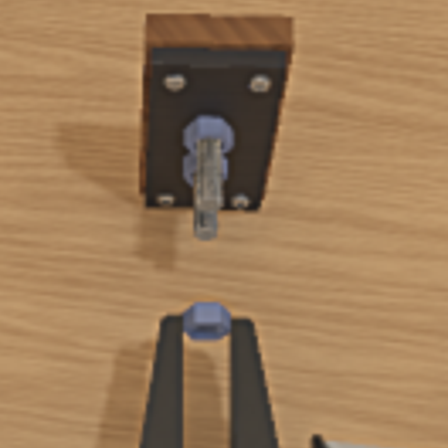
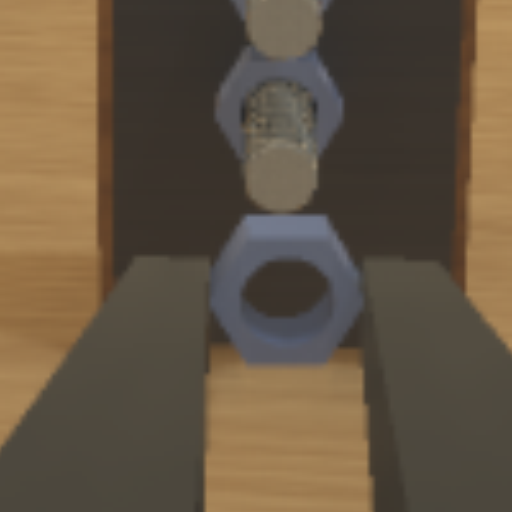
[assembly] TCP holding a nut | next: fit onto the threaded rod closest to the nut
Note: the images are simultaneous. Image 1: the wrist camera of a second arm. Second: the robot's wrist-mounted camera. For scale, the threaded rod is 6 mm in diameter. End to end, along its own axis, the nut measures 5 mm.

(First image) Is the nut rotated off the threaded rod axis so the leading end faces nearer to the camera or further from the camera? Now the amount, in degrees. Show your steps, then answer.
If it were straight, the nut would be seen about 62° from end-on
It's seen about 63° from end-on
Its tail end leans 63 - 62 = 1° further from the camera, so its leading end points nearer to the camera
So: nearer, 1°
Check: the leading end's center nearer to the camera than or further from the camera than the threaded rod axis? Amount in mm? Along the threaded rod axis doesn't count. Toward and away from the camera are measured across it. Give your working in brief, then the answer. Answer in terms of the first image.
The first image: leading end at (206, 311), threaded rod at (205, 234)
The second image: leading end at (283, 275), threaded rod at (281, 179)
Let g be the gap along the axis, d the offset away from the first image's camera, and s the offset to the right in the first image
s ≈ -0.1 mm
In the first image it looks 17.6 mm out along the axis: 0.85 g + 0.52 d = 17.6
In the second image it looks 6.9 mm out along the axis: 0.32 g + 0.95 d - 0.02 s = 6.9
Solving: g = 20.5 mm, d = 0.4 mm
So: further, 0.4 mm
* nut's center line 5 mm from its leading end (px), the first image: (206, 331)
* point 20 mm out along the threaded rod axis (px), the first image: (206, 309)
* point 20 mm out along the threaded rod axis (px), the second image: (284, 269)
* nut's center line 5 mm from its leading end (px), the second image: (287, 301)
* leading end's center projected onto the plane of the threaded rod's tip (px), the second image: (280, 183)
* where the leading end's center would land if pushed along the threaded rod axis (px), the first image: (205, 235)
